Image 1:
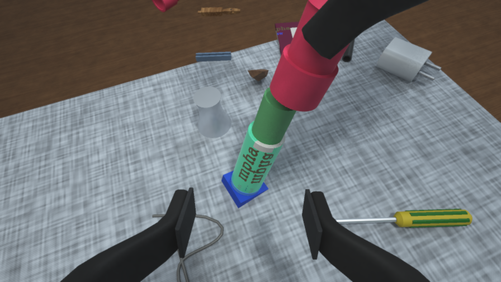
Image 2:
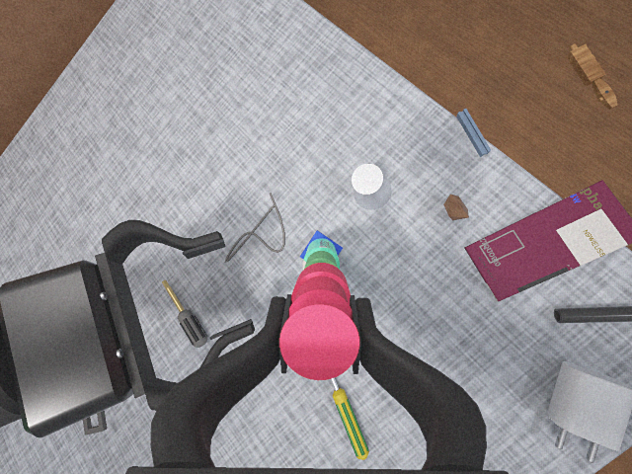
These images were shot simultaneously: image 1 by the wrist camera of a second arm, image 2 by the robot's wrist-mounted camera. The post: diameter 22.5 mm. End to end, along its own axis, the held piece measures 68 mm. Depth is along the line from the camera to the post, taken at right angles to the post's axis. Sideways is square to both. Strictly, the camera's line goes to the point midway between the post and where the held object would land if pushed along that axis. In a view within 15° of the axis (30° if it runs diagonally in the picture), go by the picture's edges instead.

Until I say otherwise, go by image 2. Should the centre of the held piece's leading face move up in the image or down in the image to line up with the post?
up
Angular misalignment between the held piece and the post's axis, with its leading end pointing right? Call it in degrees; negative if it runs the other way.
1
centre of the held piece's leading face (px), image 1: (294, 93)
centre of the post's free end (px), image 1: (282, 98)
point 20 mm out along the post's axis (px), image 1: (294, 70)
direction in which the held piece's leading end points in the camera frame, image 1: [-0.25, 0.64, 0.73]
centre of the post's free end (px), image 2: (321, 276)
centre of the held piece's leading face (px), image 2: (321, 287)
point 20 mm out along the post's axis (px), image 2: (320, 284)
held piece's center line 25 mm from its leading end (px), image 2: (321, 302)
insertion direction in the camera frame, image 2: [0.00, -0.09, 1.00]
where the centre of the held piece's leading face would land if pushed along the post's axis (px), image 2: (321, 285)
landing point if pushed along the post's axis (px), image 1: (290, 101)
